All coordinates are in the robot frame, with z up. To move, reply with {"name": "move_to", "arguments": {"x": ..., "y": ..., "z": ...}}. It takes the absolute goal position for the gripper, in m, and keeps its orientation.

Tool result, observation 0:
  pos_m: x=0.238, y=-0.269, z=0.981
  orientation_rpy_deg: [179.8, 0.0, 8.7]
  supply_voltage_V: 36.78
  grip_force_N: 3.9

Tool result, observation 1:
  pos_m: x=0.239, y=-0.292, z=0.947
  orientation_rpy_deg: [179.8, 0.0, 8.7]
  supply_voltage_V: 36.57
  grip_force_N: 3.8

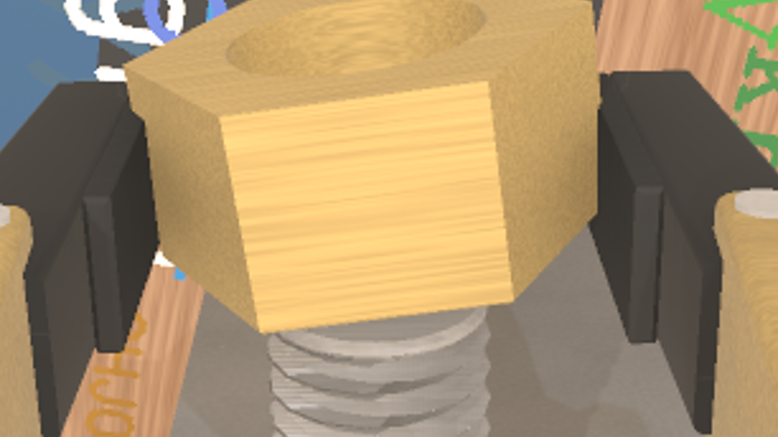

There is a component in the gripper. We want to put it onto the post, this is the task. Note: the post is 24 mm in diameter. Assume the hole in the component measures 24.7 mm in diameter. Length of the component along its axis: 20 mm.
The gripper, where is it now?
x=0.239, y=-0.292, z=0.947
